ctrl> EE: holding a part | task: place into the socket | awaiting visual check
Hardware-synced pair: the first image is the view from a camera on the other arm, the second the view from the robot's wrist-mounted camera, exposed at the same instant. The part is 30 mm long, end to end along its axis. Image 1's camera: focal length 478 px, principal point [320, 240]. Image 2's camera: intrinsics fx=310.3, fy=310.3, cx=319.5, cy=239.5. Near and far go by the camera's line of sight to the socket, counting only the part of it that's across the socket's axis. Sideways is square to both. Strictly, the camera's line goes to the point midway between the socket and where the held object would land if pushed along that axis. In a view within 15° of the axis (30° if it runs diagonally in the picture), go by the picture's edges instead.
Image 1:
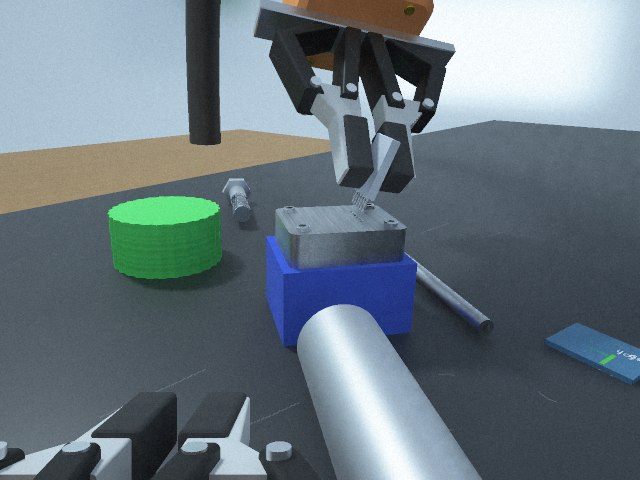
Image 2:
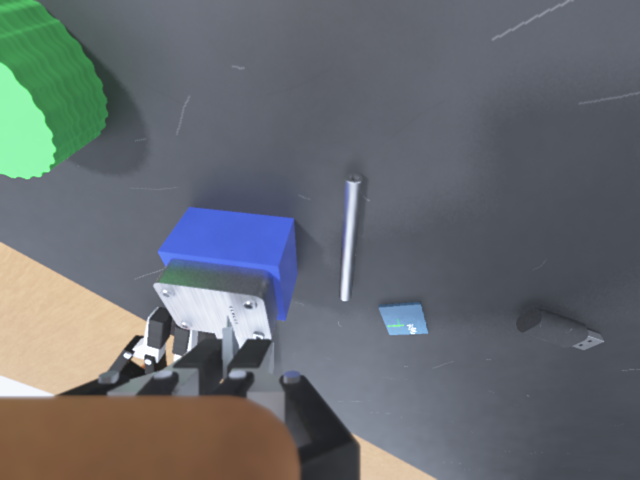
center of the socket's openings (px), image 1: [356, 216]
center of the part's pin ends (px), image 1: [357, 207]
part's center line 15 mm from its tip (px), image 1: [372, 172]
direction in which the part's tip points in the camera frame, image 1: [-0.39, 0.89, 0.24]
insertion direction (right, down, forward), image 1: [-0.03, 0.94, 0.33]
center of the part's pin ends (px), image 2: [230, 323]
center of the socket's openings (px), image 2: [233, 315]
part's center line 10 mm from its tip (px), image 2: [231, 346]
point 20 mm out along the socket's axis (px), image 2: [215, 361]
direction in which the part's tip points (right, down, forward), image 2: [-0.23, -0.71, 0.67]
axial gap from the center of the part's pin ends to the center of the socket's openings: 3.9 mm
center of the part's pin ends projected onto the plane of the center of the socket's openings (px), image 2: [233, 315]
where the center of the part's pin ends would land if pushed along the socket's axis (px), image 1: [356, 216]
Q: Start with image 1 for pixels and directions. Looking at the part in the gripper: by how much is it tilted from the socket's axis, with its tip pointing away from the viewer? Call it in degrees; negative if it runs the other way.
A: -6
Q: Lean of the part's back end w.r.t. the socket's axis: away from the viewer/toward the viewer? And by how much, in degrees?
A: 6° away
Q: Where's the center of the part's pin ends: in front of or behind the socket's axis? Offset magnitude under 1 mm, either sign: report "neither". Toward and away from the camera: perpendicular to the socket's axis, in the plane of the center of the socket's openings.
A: neither
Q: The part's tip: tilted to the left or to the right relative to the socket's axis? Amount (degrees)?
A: 21° left
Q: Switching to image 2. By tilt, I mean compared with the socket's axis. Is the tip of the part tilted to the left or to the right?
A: The tip is tilted to the left.
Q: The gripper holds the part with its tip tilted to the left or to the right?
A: The tip is tilted to the left.
